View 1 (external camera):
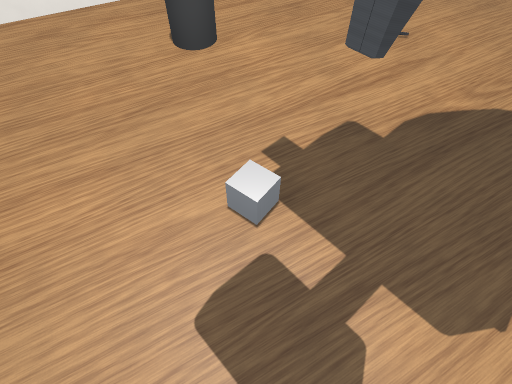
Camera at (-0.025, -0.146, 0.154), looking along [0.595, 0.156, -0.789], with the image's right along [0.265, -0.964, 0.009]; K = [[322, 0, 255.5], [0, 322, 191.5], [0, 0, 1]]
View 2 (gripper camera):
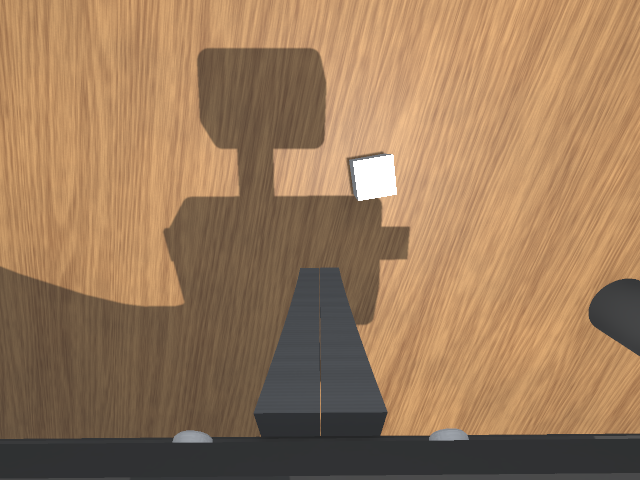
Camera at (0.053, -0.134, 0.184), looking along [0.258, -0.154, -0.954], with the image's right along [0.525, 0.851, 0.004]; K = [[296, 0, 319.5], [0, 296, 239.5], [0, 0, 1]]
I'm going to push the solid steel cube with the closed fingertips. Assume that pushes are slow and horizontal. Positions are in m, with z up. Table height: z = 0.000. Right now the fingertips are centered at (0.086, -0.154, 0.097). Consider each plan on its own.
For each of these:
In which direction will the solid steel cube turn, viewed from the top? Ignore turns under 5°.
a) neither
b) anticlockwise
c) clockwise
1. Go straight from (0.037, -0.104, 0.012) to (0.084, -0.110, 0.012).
c
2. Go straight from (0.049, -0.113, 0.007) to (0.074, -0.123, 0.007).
b
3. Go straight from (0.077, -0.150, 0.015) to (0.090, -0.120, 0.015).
b
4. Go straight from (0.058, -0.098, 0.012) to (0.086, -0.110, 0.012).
c
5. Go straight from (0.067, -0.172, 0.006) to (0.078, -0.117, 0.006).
c
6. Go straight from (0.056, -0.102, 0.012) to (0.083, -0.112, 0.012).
c
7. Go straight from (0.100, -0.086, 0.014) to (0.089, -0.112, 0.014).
c
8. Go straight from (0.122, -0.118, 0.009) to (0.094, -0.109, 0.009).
b
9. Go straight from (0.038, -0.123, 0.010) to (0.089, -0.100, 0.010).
c
